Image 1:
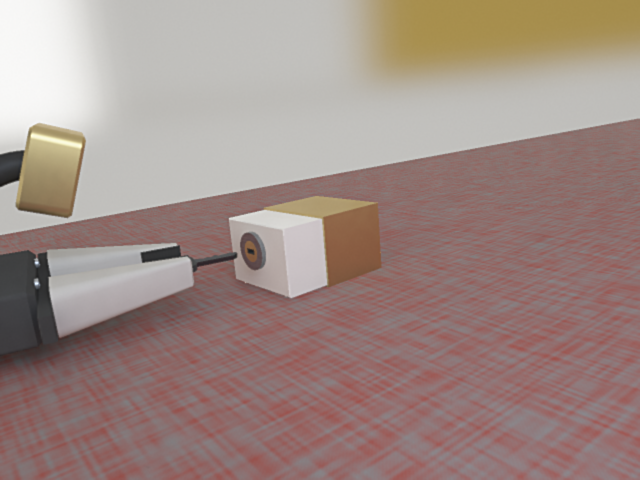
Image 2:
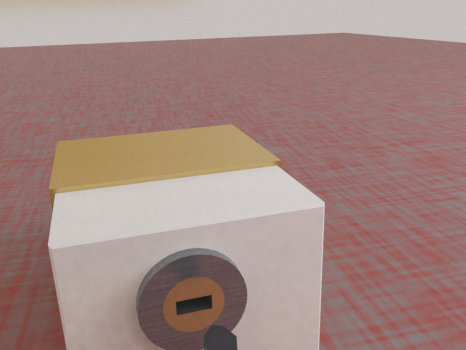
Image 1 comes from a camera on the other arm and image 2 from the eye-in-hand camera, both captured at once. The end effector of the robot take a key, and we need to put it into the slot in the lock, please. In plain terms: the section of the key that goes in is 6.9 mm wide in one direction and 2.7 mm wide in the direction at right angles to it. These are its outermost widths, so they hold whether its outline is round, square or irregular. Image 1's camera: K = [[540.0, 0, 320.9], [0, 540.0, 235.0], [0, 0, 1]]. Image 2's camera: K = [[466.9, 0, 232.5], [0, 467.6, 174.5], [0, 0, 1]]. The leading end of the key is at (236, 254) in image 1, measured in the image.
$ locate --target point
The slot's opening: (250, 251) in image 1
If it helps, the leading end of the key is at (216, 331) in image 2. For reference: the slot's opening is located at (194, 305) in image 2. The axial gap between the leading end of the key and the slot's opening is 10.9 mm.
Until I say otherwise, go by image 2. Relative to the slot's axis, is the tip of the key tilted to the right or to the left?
Right

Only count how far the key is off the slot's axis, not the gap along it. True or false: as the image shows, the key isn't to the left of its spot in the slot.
True

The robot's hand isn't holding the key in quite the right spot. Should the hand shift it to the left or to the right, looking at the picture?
It should shift it to the left.

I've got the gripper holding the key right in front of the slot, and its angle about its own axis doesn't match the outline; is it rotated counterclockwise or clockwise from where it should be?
It's rotated 4° clockwise from where it should be.

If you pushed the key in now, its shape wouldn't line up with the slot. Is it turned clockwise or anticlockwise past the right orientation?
It's turned clockwise past it.
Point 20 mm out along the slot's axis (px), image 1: (221, 259)
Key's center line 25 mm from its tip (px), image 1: (194, 263)
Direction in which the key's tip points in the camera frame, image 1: [0.89, -0.18, 0.42]
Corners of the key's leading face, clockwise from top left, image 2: (211, 325), (222, 325), (222, 337), (210, 337)
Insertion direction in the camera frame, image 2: [-0.29, -0.31, 0.90]
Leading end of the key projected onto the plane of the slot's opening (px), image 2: (202, 299)
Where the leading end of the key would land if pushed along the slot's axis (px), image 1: (252, 250)
